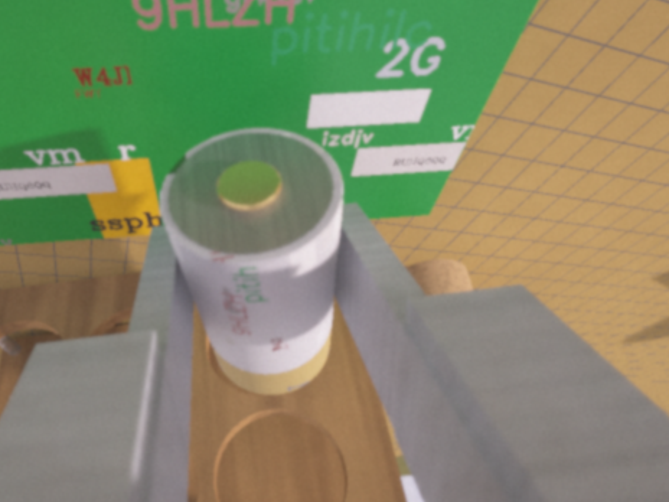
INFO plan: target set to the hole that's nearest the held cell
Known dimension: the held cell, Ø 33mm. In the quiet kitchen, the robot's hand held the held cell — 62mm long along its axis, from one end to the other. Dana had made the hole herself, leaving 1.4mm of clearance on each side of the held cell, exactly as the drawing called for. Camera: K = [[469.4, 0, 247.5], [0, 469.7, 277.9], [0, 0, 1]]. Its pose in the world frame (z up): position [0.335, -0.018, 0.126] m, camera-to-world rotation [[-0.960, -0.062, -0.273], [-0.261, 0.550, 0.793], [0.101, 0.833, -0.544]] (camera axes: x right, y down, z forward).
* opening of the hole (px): x=262, y=340
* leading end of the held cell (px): x=271, y=339
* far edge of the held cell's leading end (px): x=267, y=290
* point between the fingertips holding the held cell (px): x=258, y=255
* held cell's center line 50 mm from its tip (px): x=255, y=227
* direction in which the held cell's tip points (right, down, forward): [0.11, 0.55, 0.83]
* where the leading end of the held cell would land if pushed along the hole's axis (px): x=272, y=356
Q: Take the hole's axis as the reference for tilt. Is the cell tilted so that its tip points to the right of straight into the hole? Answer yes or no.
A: yes
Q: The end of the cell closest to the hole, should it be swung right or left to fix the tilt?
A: It should be swung left.
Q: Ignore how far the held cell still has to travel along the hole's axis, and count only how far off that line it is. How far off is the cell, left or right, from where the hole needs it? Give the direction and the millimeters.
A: 3 mm right
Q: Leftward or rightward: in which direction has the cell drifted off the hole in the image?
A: Rightward
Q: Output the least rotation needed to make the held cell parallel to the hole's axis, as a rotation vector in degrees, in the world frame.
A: [-1, 0, -2]
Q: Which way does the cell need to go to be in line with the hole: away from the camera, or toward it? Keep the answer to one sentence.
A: It needs to go away from the camera.
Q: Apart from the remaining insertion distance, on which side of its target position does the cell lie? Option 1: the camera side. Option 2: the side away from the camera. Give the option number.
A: 1
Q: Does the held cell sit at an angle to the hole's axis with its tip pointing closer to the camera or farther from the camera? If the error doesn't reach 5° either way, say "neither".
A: neither
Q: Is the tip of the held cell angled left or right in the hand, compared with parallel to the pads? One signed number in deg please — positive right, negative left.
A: 3
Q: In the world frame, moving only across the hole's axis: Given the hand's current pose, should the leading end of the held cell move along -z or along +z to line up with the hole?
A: -z
